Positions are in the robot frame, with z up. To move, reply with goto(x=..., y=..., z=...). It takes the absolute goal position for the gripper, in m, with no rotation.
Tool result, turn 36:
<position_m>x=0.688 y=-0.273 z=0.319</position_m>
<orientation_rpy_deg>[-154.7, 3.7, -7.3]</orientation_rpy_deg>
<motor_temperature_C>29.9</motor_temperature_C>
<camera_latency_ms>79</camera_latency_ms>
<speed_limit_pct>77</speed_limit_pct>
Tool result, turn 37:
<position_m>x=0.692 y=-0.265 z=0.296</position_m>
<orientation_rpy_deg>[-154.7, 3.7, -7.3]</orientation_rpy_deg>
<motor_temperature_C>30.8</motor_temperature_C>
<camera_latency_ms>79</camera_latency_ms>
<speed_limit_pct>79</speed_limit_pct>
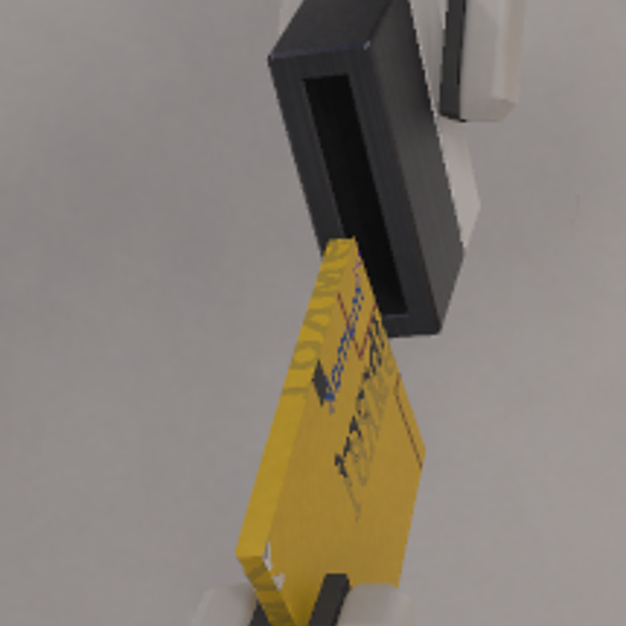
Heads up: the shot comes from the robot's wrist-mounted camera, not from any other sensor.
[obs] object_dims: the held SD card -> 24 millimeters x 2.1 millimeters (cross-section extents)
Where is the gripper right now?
x=0.692 y=-0.265 z=0.296
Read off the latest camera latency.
79 ms
